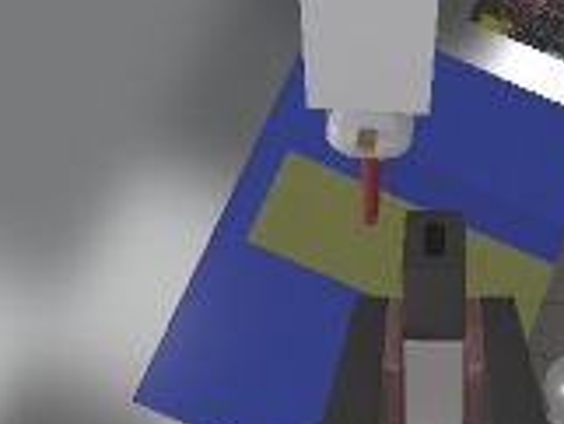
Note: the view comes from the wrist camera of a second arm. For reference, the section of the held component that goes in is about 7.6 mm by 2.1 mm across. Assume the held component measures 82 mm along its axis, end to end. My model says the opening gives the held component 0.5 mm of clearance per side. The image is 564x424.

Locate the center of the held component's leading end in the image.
(371, 213)
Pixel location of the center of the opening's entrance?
(434, 238)
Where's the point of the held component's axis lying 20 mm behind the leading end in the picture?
(373, 90)
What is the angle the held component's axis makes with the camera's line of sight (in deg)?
56
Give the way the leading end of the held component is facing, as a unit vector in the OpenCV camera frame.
[-0.05, 0.89, 0.45]
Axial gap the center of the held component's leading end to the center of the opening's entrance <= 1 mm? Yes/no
yes
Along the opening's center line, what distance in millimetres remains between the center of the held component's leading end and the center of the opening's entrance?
0 mm
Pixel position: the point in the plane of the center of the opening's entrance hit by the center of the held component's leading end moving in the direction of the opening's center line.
(371, 215)
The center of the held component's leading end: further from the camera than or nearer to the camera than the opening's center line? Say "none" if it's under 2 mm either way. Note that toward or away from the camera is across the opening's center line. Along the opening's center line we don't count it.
further
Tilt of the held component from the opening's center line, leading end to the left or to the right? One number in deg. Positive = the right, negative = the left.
-3
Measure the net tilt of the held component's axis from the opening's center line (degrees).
3
